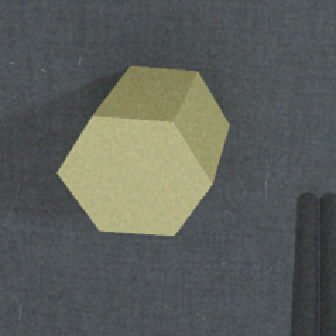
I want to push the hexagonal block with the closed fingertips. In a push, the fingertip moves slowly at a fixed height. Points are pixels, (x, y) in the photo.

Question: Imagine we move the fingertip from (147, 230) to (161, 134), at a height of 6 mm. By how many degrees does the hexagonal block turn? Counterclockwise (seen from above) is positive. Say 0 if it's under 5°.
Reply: 0
